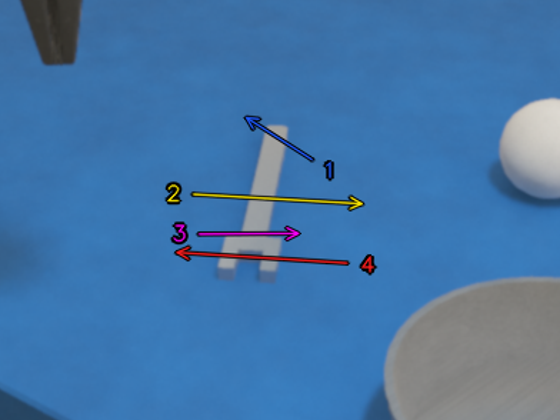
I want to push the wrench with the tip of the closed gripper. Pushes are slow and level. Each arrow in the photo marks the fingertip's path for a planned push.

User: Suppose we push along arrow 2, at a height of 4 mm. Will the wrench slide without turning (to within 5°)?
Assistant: No.
